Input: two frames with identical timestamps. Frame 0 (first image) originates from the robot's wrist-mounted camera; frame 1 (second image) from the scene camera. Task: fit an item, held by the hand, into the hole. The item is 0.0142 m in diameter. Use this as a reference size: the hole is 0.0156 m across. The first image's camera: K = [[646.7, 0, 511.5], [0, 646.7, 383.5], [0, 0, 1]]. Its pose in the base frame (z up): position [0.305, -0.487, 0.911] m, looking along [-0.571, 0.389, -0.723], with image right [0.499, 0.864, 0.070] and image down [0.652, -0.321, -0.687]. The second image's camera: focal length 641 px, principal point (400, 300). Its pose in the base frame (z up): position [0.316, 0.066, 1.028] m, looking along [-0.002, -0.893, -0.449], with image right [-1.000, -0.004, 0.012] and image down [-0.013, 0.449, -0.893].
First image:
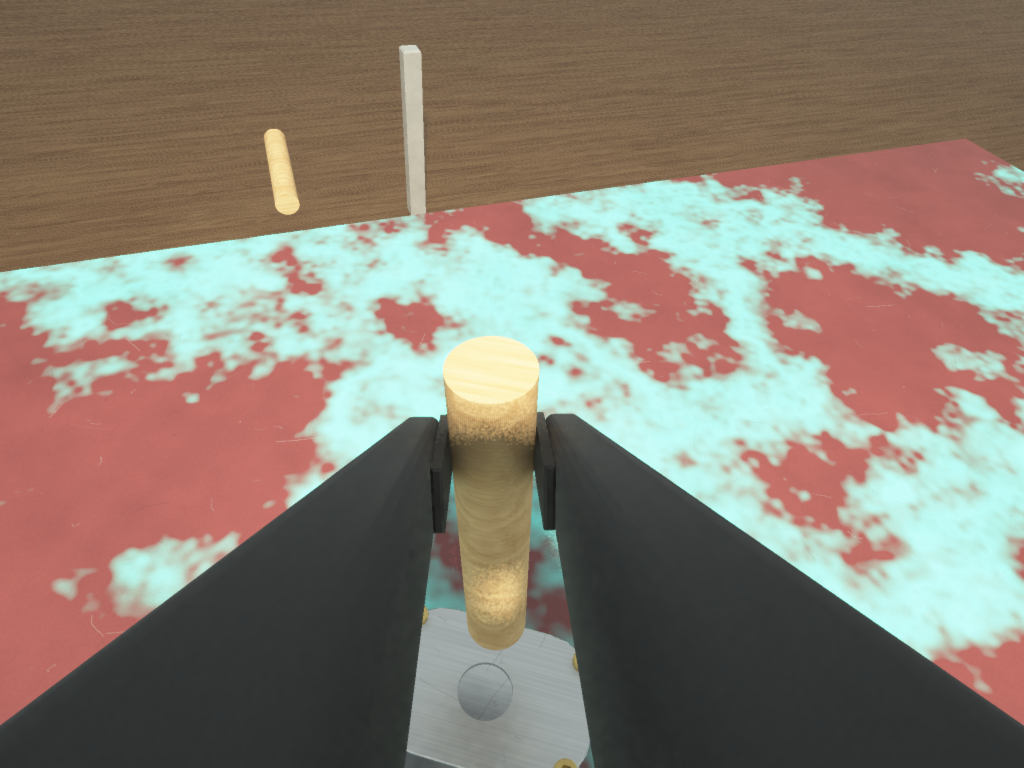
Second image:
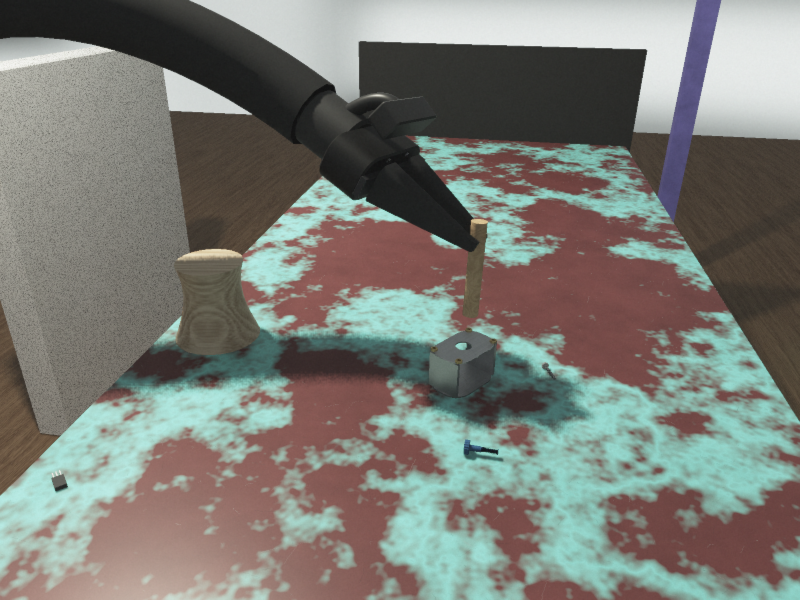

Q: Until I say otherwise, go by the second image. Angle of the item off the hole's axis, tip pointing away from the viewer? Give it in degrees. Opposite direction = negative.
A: -3.2

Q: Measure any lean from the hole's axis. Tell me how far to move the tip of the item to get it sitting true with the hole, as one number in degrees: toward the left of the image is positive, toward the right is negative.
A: -1.5°

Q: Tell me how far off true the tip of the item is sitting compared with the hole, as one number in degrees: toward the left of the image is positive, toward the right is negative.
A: 1.5°
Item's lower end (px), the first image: (496, 621)
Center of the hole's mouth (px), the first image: (485, 690)
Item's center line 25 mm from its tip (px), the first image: (495, 572)
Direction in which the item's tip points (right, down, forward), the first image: [-0.01, 0.69, 0.72]
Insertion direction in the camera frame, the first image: [-0.07, 0.69, 0.72]
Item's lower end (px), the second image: (470, 314)
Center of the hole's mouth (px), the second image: (463, 345)
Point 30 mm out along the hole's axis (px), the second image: (465, 317)
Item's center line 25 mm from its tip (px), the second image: (472, 289)
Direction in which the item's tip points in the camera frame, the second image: [-0.05, 0.91, 0.40]
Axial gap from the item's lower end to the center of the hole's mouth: 34.9 mm
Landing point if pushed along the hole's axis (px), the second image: (467, 347)
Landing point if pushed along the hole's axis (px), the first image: (489, 673)

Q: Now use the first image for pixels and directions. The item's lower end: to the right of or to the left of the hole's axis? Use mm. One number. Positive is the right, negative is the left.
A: 0.7

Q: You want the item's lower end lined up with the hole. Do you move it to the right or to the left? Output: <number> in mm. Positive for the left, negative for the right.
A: 0.7
